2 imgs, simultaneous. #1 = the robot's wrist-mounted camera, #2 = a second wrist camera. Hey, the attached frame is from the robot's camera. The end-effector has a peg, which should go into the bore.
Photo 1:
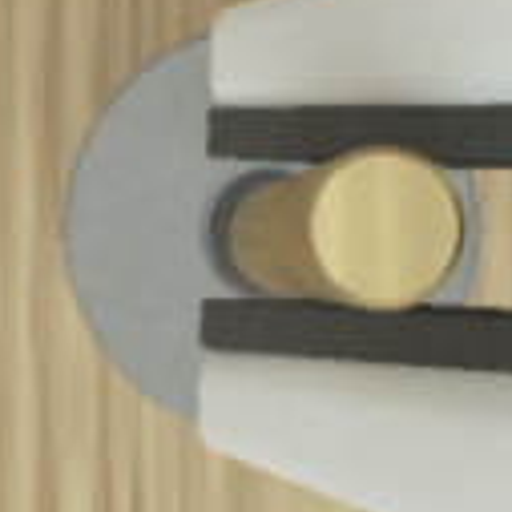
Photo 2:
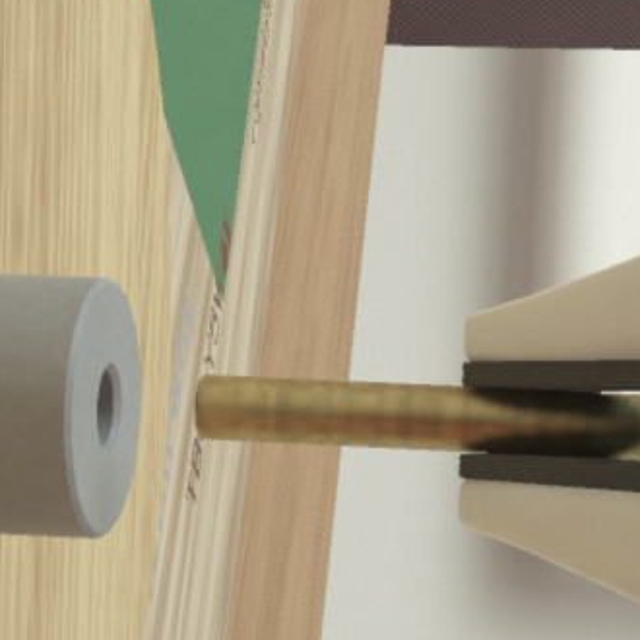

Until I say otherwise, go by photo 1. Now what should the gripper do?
It's lined up and straight, so push it straight in.
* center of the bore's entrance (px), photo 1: [271, 229]
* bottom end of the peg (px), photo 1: [283, 237]
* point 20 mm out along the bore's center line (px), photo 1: [312, 227]
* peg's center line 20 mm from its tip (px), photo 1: [324, 233]
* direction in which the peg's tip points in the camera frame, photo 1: [0.02, 0.02, 1.00]
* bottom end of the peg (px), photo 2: [200, 406]
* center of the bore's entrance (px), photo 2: [109, 408]
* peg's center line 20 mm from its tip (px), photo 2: [465, 419]
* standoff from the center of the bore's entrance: 7.0 mm
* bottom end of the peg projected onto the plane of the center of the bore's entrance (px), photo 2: [109, 403]
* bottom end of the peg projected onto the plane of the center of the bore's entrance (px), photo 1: [271, 237]
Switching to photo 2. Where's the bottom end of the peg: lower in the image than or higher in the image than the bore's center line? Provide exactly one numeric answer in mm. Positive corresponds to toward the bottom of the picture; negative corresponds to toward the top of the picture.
-0.4
